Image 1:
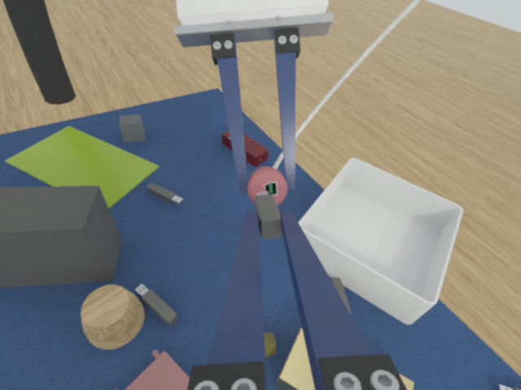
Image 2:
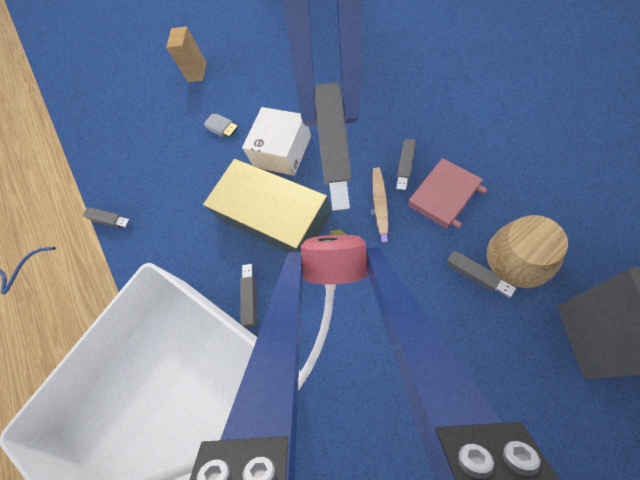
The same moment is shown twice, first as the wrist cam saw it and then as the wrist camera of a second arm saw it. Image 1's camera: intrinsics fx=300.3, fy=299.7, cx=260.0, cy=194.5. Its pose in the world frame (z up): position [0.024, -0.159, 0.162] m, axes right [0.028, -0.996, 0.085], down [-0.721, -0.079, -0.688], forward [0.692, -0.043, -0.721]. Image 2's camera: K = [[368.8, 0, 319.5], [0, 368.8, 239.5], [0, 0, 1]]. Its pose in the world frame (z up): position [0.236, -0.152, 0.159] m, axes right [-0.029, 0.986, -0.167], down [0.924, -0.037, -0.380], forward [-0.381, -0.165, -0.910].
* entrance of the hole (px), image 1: (270, 189)
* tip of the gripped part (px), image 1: (262, 196)
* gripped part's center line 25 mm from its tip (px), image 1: (266, 210)
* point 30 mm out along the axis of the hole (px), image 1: (273, 200)
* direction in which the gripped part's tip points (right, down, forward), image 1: [-0.09, -0.31, 0.95]
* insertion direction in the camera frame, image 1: [-0.02, -0.25, 0.97]
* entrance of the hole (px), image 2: (327, 239)
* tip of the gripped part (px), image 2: (341, 209)
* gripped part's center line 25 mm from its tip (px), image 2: (334, 151)
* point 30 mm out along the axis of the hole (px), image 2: (323, 169)
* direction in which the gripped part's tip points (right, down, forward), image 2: [0.12, 0.99, 0.09]
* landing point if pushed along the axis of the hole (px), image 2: (342, 237)
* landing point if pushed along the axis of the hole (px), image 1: (261, 192)
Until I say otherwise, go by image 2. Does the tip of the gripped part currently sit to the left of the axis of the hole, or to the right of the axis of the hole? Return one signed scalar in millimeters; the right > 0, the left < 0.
7
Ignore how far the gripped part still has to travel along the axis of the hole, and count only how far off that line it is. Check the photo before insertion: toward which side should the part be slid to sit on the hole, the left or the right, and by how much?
The left, 7 mm
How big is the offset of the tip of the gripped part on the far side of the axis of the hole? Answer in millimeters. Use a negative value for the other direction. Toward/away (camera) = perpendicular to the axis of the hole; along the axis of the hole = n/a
2
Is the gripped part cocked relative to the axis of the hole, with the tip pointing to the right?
yes
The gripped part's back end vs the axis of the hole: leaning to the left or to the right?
left
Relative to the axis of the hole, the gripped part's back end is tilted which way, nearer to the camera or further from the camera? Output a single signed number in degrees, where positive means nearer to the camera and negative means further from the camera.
-4
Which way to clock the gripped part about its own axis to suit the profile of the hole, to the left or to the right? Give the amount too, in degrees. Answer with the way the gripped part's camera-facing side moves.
3° right
